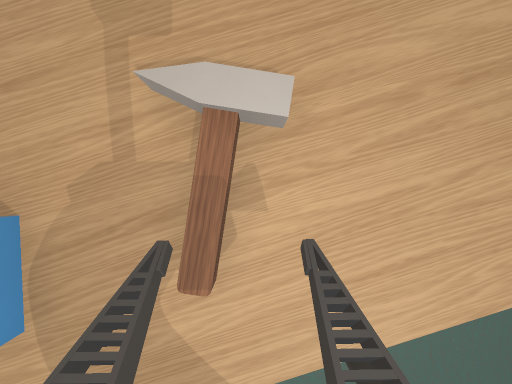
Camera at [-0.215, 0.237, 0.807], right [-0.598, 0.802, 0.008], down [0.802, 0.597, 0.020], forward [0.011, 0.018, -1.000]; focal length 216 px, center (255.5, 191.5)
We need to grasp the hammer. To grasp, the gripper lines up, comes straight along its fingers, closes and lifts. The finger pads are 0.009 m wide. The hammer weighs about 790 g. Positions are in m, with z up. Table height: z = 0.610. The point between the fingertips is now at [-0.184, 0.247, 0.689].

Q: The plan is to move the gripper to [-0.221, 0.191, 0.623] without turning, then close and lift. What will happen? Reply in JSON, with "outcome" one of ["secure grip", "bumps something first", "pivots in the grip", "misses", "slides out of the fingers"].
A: {"outcome": "pivots in the grip"}

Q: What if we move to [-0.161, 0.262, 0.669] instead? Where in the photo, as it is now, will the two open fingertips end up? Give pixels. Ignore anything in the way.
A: [180, 278] and [291, 277]

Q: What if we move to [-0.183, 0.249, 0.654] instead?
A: [191, 234] and [291, 233]
